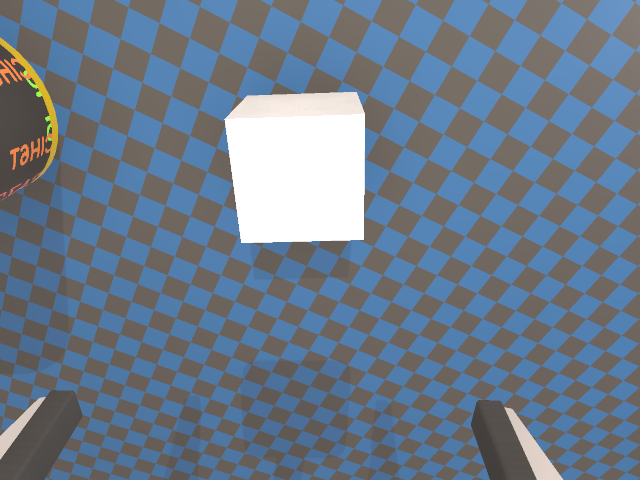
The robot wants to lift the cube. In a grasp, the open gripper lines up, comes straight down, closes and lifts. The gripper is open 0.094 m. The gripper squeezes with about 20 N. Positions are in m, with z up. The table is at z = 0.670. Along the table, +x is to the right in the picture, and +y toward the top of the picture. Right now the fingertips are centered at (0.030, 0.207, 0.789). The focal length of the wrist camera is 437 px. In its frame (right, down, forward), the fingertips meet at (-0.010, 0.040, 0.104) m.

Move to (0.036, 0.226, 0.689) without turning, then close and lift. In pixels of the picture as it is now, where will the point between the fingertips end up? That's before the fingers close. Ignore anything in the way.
(311, 185)

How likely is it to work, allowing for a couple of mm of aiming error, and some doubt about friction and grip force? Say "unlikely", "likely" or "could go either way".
likely
